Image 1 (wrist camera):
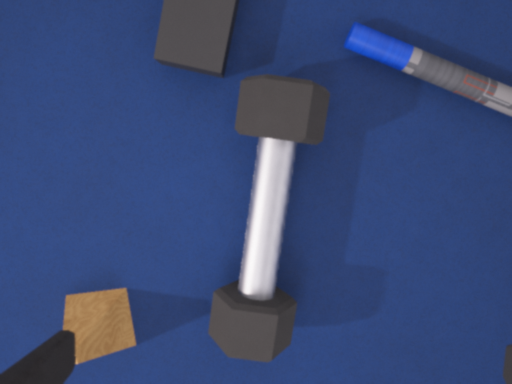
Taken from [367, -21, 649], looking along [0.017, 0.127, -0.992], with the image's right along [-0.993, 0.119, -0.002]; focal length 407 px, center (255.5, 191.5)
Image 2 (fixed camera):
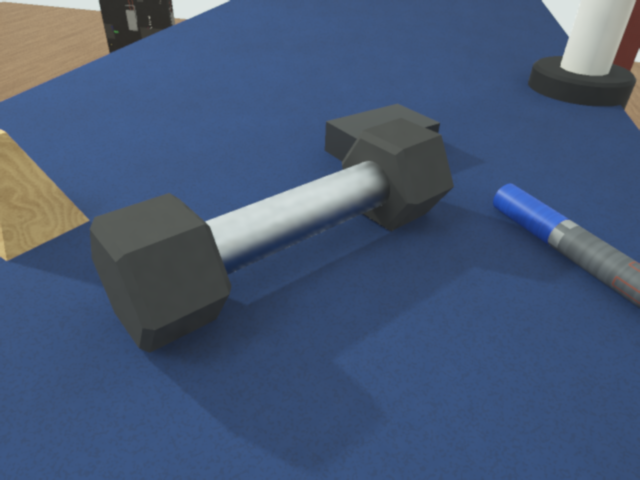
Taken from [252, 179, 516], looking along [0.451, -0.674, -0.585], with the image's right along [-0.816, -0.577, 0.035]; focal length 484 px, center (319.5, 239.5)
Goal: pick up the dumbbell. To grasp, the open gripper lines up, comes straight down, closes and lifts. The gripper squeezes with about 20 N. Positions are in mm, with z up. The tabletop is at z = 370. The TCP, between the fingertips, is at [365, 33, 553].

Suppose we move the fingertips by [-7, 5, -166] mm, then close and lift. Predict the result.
It's held firmly, and lifts cleanly.

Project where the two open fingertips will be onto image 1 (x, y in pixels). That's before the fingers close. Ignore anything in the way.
[199, 224] and [362, 229]

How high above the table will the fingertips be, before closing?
17 mm
